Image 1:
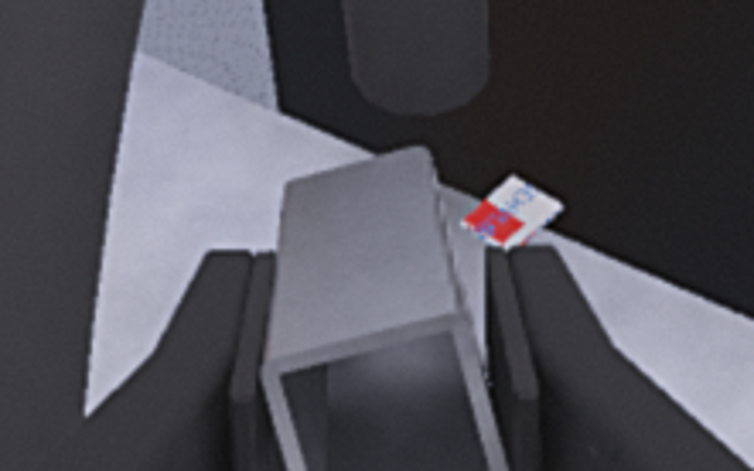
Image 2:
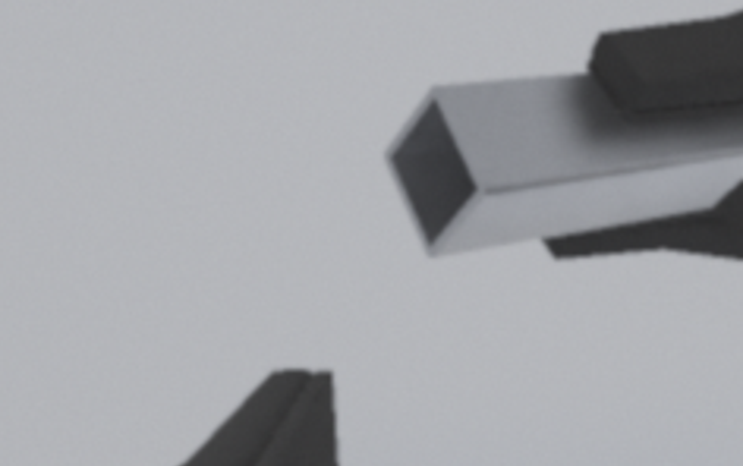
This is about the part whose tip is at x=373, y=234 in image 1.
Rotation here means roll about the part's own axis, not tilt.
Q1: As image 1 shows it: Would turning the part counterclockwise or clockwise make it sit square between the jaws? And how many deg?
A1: clockwise, 13.8 degrees
